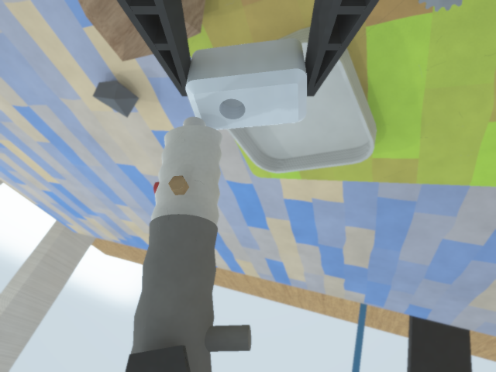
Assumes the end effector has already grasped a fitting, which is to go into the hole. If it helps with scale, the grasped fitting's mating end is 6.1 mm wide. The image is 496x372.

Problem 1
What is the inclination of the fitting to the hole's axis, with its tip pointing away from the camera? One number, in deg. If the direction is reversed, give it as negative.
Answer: -4
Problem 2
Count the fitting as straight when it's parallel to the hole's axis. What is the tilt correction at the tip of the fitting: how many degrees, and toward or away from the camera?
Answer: 4° away from the camera
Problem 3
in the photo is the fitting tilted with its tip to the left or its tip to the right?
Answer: left
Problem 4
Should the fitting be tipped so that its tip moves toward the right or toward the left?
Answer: Its tip should move toward the right.
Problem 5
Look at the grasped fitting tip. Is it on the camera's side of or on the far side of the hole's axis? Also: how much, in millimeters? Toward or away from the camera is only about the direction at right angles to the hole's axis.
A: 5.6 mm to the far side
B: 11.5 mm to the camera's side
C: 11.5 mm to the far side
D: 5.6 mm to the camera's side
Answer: A
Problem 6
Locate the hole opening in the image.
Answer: (232, 109)
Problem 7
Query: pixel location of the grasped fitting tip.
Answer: (194, 124)
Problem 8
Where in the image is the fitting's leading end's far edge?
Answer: (194, 131)
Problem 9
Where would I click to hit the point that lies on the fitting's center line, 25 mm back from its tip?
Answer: (186, 205)
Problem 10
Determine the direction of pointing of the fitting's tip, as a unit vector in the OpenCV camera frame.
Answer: [-0.01, -0.86, 0.51]
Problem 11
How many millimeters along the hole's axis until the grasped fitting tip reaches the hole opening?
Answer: 1.7 mm
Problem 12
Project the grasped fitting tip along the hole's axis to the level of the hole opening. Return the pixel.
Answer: (195, 119)
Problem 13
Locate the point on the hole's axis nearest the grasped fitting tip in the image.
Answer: (232, 113)
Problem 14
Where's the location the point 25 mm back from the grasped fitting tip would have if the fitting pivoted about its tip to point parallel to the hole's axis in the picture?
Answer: (181, 201)
